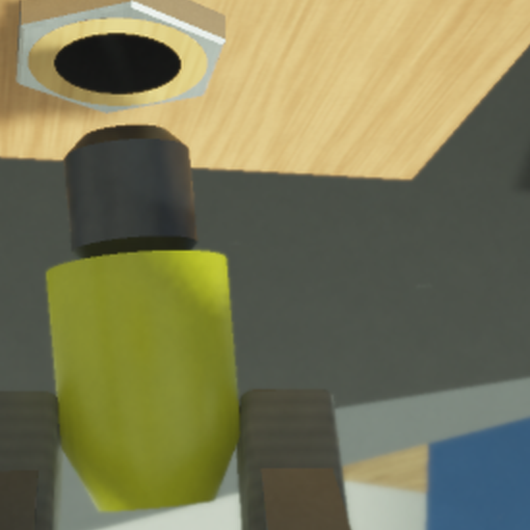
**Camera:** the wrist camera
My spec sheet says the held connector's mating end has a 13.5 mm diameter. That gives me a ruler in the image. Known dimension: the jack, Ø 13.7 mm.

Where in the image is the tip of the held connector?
[124, 136]
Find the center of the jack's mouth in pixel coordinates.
[117, 64]
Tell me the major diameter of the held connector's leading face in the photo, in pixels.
88 px
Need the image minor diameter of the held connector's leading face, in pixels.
22 px
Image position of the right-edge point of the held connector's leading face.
[168, 133]
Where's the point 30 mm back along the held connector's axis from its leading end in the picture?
[149, 415]
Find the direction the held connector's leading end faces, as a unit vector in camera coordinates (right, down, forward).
[-0.09, -1.00, 0.00]
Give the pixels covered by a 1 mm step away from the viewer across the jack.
4.5
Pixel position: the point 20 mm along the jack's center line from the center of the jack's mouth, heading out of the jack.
[118, 241]
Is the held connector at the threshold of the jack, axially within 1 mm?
no
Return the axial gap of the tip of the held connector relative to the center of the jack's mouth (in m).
0.0081 m
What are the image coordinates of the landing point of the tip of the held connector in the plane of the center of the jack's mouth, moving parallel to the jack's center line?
[124, 66]
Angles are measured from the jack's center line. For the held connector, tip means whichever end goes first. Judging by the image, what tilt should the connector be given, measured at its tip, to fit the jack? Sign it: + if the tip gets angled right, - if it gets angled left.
4.7°
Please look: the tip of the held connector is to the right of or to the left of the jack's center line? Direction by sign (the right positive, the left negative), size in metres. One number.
0.0007
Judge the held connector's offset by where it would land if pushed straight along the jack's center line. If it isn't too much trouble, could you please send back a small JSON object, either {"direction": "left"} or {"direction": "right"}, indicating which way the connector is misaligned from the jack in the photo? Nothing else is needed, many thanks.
{"direction": "right"}
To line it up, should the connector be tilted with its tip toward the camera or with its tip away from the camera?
Tilt it 10.2° with its tip away from the camera.
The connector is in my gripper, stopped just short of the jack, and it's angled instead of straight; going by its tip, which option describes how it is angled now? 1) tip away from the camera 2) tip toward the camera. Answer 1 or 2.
2
